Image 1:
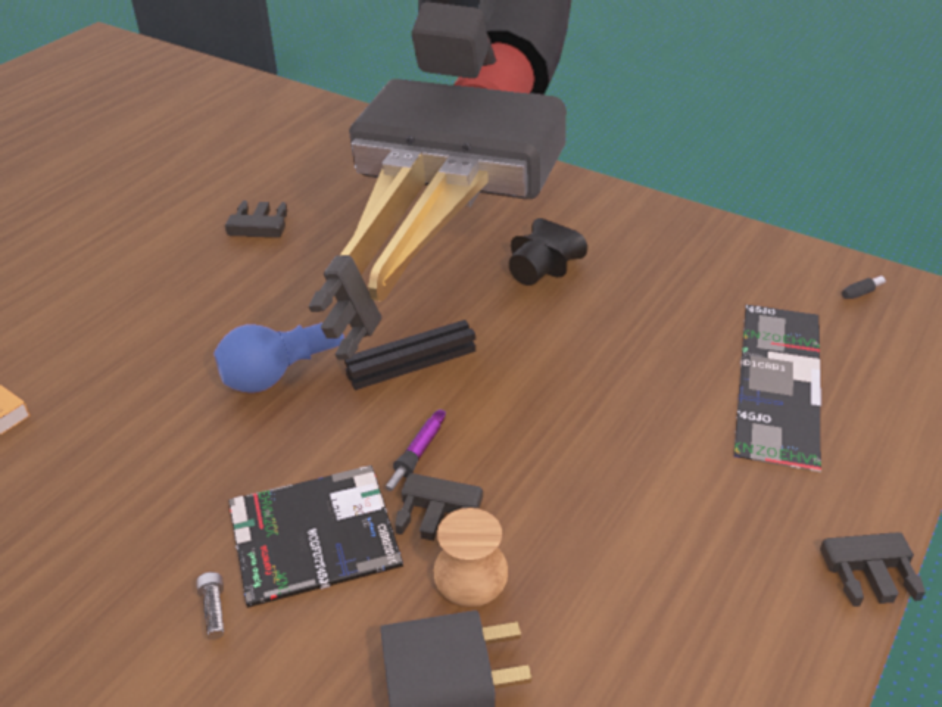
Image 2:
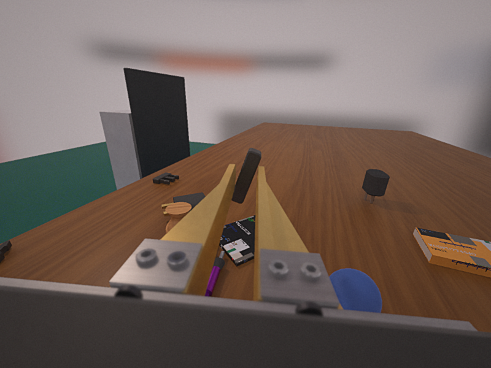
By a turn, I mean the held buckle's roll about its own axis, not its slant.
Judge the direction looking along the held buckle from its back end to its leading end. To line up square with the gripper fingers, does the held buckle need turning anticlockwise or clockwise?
Anticlockwise
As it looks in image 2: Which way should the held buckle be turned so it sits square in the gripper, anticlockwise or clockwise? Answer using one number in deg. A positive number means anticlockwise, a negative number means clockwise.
17
